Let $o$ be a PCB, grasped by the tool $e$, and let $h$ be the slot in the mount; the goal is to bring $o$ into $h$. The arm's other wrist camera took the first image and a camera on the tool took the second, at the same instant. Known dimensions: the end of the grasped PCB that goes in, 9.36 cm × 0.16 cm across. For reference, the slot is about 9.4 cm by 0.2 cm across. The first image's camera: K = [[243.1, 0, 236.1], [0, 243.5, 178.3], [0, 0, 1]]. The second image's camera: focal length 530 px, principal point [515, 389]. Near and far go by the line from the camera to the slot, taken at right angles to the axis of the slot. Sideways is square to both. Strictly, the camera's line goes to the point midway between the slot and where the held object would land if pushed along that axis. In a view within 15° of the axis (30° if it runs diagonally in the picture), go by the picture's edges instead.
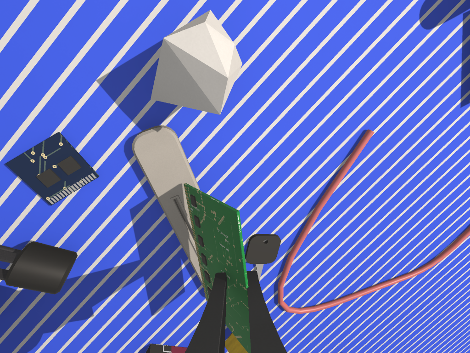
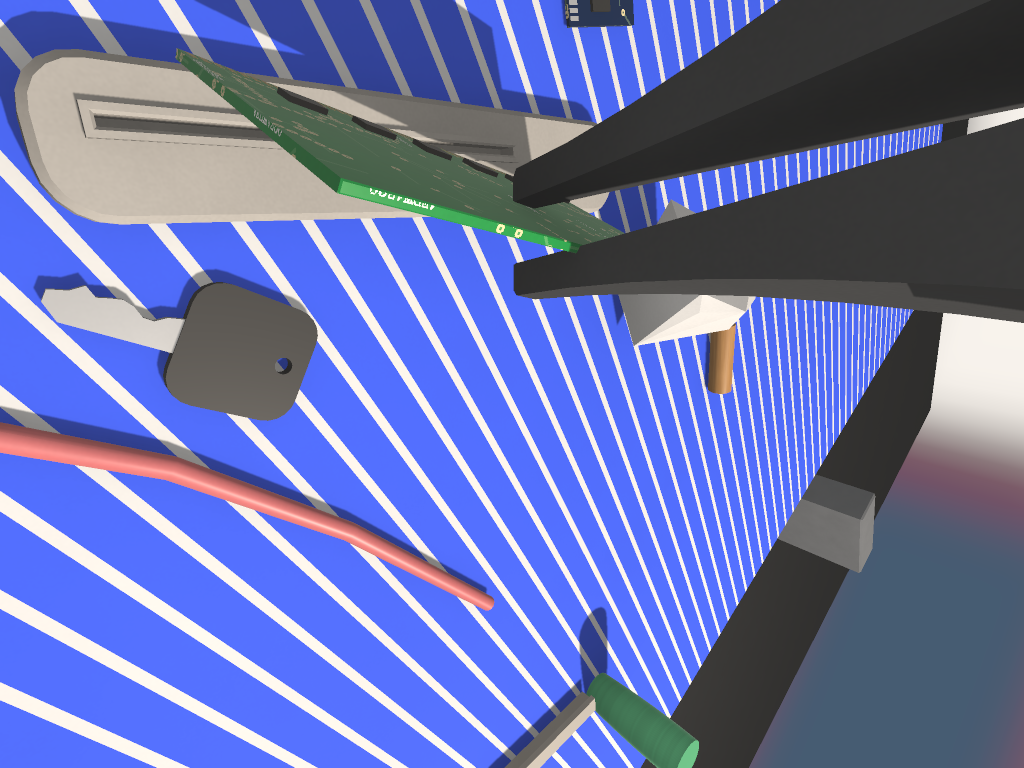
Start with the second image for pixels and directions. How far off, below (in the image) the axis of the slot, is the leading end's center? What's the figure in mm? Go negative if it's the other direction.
2.5
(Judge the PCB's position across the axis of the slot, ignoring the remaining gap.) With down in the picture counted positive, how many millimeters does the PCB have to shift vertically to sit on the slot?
-2.5 mm
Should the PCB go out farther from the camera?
No
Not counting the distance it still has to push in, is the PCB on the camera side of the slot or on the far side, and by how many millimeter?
On the far side, 10.0 mm.
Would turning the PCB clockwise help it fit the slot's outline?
No.
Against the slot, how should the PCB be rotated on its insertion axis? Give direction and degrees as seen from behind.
Anticlockwise 13°
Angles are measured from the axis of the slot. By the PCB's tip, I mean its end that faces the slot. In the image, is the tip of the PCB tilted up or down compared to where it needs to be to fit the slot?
up
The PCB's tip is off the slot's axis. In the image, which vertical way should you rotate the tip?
Down
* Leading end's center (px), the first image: [196, 246]
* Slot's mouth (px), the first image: [200, 251]
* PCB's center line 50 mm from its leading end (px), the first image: [238, 285]
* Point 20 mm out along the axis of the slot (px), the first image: [203, 271]
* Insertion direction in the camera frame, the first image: [-0.24, -0.36, 0.90]
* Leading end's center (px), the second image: [411, 141]
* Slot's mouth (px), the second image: [357, 139]
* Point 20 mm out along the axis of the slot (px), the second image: [404, 128]
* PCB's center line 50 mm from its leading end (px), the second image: [558, 231]
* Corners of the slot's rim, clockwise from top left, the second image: [107, 113], [509, 147], [509, 155], [111, 127]
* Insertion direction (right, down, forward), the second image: [-0.67, -0.23, 0.71]
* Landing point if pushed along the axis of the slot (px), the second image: [398, 143]
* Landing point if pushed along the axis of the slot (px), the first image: [195, 241]
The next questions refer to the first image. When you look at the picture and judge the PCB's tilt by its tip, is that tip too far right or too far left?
The tip is too far left.
